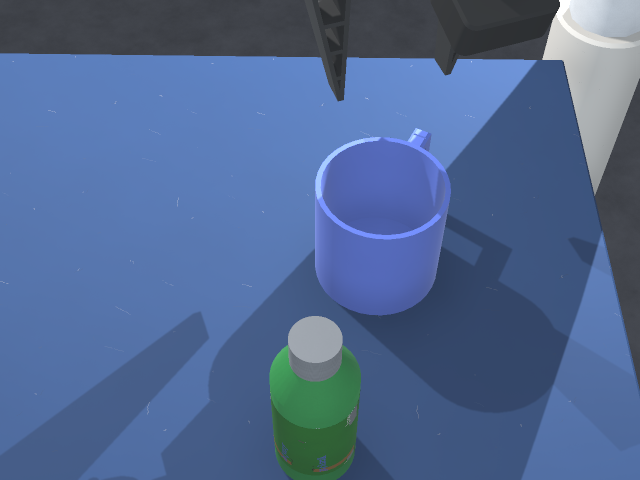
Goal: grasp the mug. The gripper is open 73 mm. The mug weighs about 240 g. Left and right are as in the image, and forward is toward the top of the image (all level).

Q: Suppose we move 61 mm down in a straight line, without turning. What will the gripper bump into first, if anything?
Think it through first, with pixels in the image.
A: Path of the gripper's tip: (390, 79) to (384, 142)
Height above the table: 111 mm to 50 mm
Nothing is in the way.
Answer: Nothing
